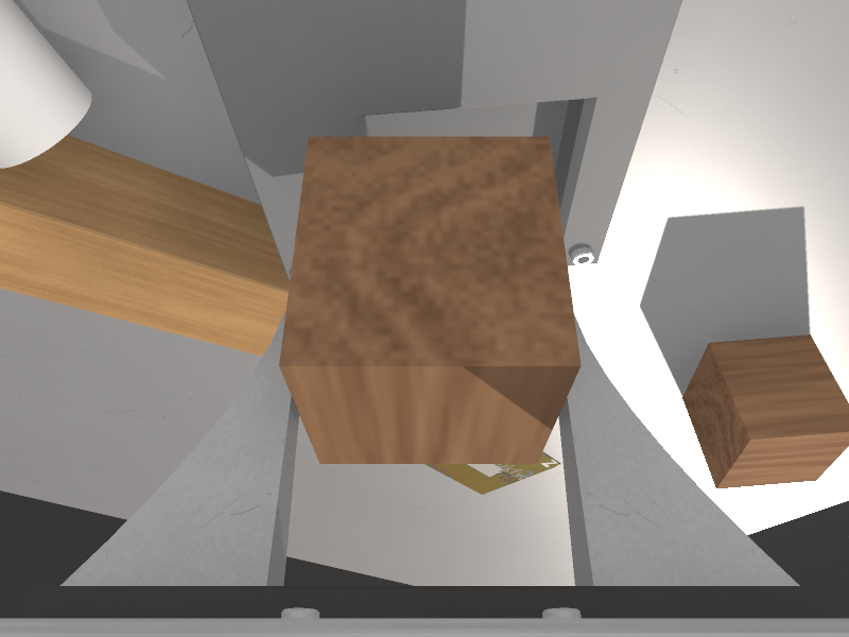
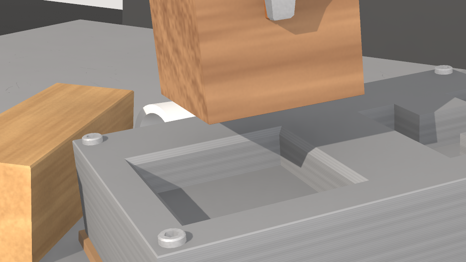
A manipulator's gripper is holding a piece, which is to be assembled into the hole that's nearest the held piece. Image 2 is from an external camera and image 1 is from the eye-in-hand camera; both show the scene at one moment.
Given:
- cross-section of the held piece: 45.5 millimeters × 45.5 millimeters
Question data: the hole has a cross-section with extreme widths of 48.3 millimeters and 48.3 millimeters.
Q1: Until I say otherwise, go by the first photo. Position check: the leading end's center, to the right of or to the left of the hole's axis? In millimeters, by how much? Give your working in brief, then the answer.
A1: Leading end at (428, 214), hole at (471, 190)
Gap along the axis ≈ 16.7 mm
Pushed straight in, it lands at (422, 158)
Its miss has a component of 44.6 px to the left
Scale that way ≈ 4.2 px/mm
Offset = 44.6 / 4.2 = 10.6 mm
Answer: left, 10.6 mm
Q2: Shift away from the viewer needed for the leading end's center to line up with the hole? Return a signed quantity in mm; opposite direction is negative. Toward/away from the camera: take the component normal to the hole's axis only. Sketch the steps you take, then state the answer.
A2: The first photo: leading end at (428, 214), hole at (471, 190)
The second photo: leading end at (257, 94), hole at (239, 168)
Let g be the gap along the axis, d the offset away from the first photo's camera, and s the offset to the right in the first photo
s ≈ -10.6 mm
In the first photo it looks 3.6 mm out along the axis: 0.75 g + 0.66 d + 0.03 s = 3.6
In the second photo it looks 21.3 mm out along the axis: 0.93 g - 0.17 d - 0.34 s = 21.3
Solving: g = 16.7 mm, d = -13.0 mm
Answer: 13.0
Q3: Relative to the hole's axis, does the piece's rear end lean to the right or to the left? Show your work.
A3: Leading end at (428, 214)
30 mm back along its center line: (428, 334)
If it were straight, that would be at (440, 333)
The difference has a component of 11.6 px to the left
At about 5.14 px/mm, that's 11.6 / 5.14 = 2.3 mm
Its rear end leans asin(2.3 / 30) = 4° that way, so its leading end points to the right
Answer: left
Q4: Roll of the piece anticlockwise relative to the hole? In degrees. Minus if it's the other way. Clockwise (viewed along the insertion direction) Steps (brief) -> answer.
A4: Across its leading end, its midline runs from (323, 214) to (532, 214)
Matched to the hole, that would run from (324, 216) to (533, 212)
So it's rolled about 2° clockwise
Answer: -2
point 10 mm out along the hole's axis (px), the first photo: (476, 221)
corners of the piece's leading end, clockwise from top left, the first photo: (308, 136), (549, 136), (519, 274), (335, 274)
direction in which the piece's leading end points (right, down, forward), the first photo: [0.00, -0.86, 0.52]
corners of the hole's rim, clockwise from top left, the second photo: (132, 159), (278, 128), (358, 179), (187, 220)
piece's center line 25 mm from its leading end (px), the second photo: (248, 8)
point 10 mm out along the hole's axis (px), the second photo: (236, 135)
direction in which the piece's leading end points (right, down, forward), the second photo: [0.10, 0.96, 0.27]
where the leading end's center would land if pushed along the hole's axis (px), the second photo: (260, 147)
